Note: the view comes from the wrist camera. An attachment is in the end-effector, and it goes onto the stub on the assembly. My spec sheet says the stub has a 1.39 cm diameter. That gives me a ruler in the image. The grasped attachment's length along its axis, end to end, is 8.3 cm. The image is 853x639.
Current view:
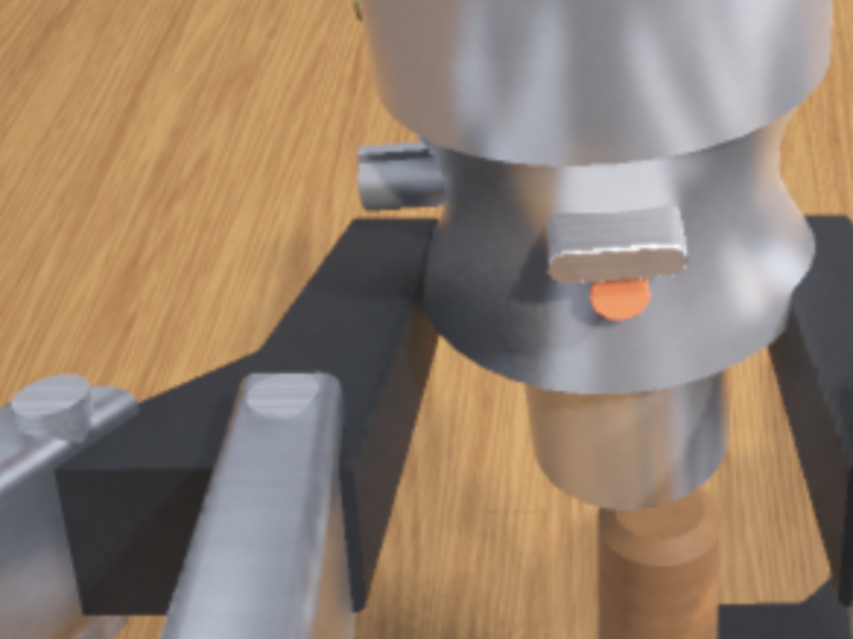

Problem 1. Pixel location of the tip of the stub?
(659, 505)
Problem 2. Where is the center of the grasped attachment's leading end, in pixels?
(630, 430)
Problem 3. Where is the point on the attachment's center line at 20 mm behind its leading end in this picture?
(619, 277)
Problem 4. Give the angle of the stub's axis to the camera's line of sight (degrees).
48.6
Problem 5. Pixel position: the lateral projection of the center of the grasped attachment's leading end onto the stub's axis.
(661, 408)
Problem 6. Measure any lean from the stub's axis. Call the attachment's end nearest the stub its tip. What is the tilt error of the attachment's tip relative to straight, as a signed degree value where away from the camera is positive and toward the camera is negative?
+8.3°
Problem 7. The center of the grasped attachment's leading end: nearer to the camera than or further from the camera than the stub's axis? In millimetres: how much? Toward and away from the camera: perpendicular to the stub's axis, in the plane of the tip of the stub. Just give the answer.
3.9 mm nearer
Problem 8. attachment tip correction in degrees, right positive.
-3.3
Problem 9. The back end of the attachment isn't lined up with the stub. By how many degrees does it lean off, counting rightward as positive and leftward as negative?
-3.3°
